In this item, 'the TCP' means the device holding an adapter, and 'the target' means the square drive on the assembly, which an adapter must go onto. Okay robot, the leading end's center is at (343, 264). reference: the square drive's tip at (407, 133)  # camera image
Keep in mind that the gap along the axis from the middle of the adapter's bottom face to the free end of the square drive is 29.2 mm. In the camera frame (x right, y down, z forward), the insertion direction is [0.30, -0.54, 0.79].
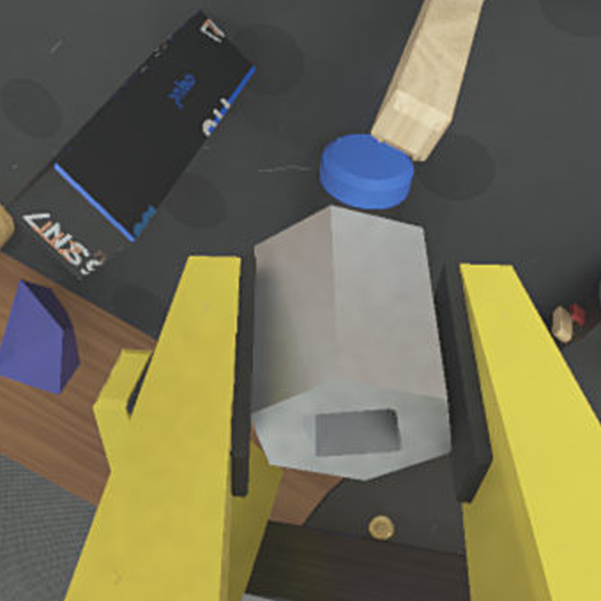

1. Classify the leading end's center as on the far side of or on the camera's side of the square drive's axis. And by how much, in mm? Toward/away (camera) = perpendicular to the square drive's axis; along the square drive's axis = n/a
2.9 mm to the far side
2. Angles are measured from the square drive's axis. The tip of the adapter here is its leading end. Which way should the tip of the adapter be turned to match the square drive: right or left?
Right
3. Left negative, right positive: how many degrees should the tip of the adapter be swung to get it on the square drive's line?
18°
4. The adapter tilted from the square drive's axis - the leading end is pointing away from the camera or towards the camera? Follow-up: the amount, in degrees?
8° towards
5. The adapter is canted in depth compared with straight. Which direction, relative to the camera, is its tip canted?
Toward the camera
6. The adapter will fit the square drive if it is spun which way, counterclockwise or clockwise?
clockwise
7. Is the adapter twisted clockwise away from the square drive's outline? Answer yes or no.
No
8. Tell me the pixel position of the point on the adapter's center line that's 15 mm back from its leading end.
(349, 370)
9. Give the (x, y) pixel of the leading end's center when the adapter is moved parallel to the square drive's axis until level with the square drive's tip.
(388, 143)
